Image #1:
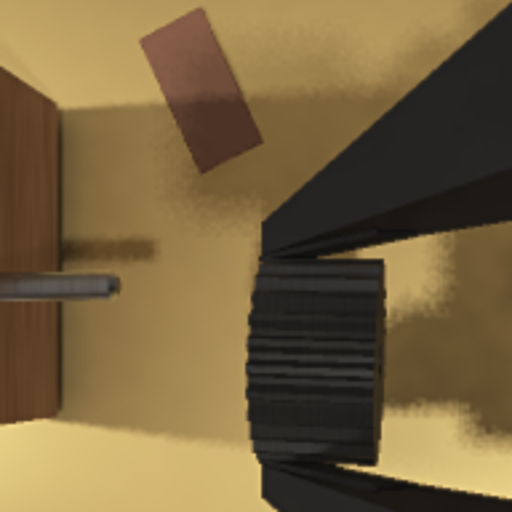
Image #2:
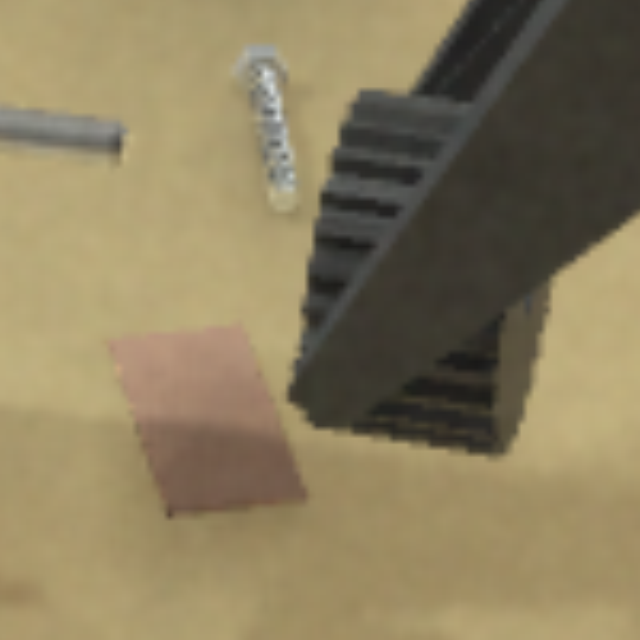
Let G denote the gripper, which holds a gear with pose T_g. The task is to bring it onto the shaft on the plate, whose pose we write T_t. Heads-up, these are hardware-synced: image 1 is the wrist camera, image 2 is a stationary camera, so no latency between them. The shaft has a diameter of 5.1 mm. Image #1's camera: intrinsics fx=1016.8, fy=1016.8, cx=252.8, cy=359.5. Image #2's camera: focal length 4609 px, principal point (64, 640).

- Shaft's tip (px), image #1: (118, 285)
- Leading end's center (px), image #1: (263, 358)
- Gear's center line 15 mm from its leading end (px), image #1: (352, 362)
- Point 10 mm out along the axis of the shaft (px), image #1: (174, 284)
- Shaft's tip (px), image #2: (126, 145)
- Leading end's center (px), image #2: (339, 258)
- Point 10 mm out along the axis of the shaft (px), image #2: (220, 157)
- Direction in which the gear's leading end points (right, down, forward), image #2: [-0.96, -0.17, 0.22]
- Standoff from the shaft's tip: 0.025 m
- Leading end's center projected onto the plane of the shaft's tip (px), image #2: (97, 225)
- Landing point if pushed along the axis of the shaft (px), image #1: (121, 359)

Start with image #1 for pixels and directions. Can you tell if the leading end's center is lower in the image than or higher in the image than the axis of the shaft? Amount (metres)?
Lower, 0.013 m

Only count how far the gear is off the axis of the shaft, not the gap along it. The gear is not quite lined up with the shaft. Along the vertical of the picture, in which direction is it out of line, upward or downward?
Downward

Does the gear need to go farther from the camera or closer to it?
Closer to the camera, by 1 mm.

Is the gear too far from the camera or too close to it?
Too far from the camera, by 1 mm.

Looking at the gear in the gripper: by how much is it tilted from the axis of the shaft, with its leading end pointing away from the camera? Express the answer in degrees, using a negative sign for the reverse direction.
-0.2

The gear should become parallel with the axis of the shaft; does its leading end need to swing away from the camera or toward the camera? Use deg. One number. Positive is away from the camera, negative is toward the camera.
0.2

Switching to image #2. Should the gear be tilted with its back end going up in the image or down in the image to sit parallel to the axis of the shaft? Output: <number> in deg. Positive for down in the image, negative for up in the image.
-1.3

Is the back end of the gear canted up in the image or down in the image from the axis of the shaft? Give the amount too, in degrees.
Down, 1.3 degrees
